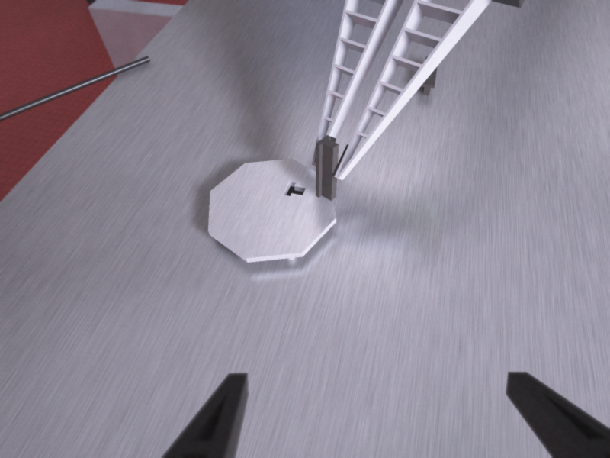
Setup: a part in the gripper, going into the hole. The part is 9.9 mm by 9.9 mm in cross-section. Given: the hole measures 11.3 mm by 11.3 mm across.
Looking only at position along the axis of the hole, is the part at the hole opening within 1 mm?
yes
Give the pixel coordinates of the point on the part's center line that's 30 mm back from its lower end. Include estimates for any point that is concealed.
(328, 155)
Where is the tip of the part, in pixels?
(327, 195)
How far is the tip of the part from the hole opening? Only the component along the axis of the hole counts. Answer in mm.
1 mm
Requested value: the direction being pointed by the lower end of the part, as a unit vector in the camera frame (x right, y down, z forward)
[0.01, 0.68, 0.73]
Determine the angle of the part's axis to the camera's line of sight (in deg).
47°
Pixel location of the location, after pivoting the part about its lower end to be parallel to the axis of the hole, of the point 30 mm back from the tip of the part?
(327, 158)
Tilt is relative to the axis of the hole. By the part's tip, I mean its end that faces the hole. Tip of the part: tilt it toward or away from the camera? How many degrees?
Away, 5°
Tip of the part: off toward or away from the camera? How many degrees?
Toward, 5°
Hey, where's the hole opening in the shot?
(295, 189)
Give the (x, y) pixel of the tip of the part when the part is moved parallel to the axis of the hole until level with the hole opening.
(327, 196)
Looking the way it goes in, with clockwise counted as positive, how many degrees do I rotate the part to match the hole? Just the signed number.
-24
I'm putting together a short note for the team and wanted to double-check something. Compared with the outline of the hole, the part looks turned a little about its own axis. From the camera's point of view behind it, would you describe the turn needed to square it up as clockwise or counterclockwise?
Counterclockwise
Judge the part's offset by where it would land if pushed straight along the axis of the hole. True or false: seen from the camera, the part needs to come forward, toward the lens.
False
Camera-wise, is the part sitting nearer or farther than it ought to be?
nearer
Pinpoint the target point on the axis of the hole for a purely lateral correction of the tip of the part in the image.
(295, 188)
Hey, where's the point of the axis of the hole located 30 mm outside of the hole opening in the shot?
(292, 153)
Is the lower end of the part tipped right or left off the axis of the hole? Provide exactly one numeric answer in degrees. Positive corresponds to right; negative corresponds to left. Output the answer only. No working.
-2
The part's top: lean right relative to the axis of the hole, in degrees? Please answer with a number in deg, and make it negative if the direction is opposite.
2
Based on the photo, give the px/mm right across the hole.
1.6
